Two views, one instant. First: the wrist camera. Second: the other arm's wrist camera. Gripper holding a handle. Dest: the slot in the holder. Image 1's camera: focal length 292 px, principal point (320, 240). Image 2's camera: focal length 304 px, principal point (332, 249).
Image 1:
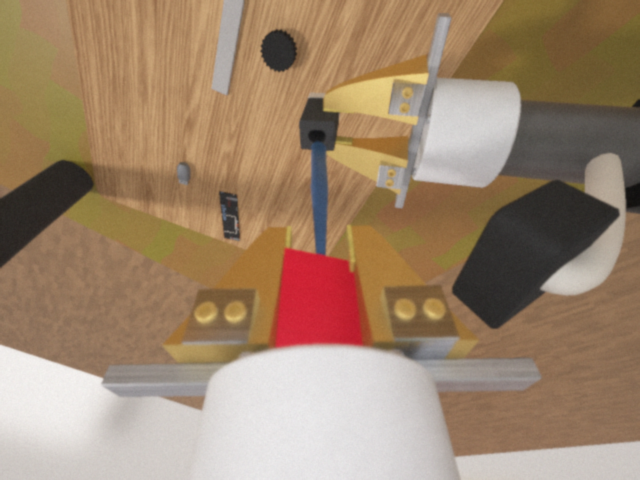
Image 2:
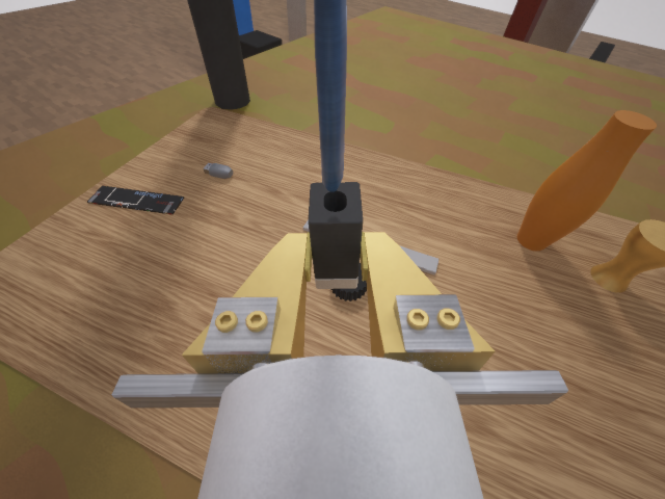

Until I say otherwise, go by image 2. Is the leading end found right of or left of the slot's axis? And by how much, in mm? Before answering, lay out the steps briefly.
Leading end at (333, 186), slot at (335, 201)
Gap along the axis ≈ 8.9 mm
Pushed straight in, it lands at (333, 205)
Its miss has a component of 1.9 px left
Scale that way ≈ 2.68 px/mm
Offset = 1.9 / 2.68 = 0.7 mm
So: 0.7 mm left

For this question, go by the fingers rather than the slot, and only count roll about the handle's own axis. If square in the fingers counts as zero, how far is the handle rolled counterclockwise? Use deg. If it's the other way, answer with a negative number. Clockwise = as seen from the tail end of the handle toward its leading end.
-19

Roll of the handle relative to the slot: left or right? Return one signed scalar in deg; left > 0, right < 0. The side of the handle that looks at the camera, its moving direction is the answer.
19

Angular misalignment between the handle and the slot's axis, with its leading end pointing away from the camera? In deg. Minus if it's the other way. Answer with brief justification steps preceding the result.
Leading end at (333, 186)
30 mm back along its center line: (331, 107)
If it were straight, that would be at (331, 98)
The difference has a component of 7.3 px closer to the camera
At about 1.82 px/mm, that's 7.3 / 1.82 = 4.0 mm
Its tail end leans asin(4.0 / 30) = 8° that way, so its leading end points farther from the camera
So: 8

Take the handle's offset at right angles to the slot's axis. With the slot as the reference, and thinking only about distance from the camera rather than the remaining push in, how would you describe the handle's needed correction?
Further from the camera

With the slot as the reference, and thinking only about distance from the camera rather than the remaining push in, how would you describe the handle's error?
Closer to the camera than the target
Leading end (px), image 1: (318, 144)
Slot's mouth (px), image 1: (317, 136)
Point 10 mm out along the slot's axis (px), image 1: (314, 144)
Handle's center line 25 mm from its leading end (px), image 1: (319, 167)
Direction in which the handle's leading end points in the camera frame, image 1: [-0.01, -0.72, 0.69]
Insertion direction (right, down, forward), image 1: [0.12, -0.72, 0.68]
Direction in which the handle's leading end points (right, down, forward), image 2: [0.01, 0.51, 0.86]
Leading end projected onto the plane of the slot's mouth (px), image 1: (320, 137)
